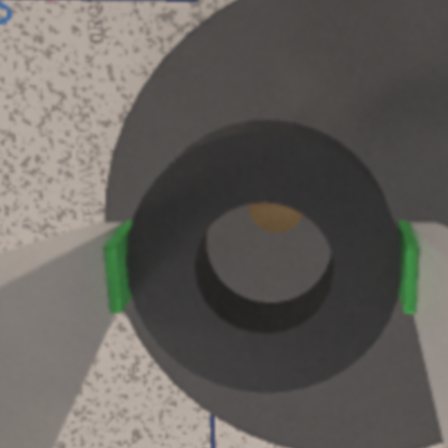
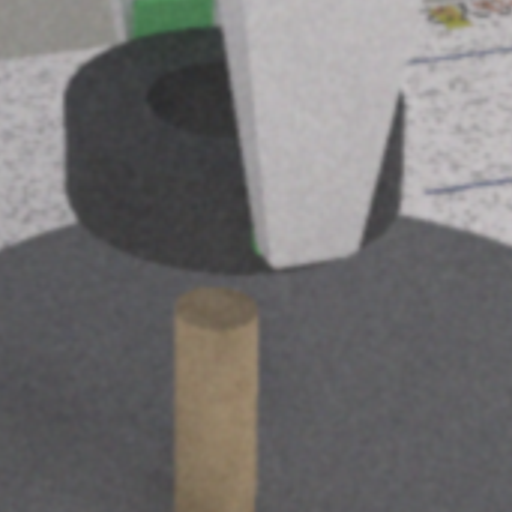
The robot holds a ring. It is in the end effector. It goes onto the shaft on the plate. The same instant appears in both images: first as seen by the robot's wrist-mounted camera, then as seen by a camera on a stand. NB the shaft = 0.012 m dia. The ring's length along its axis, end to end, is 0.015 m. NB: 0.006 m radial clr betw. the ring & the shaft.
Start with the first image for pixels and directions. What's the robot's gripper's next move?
It's lined up and straight, so push it straight on.
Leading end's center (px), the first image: [269, 244]
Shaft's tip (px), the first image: [276, 206]
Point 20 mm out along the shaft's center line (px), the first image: [270, 234]
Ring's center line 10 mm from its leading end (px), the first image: [265, 261]
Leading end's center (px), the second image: [232, 189]
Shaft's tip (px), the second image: [216, 308]
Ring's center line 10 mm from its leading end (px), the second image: [232, 126]
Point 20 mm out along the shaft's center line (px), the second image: [217, 187]
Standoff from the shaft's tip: 19.6 mm
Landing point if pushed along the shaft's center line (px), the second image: [230, 307]
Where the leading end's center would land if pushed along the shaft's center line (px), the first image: [274, 216]
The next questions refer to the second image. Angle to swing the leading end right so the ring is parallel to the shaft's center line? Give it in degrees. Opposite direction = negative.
0
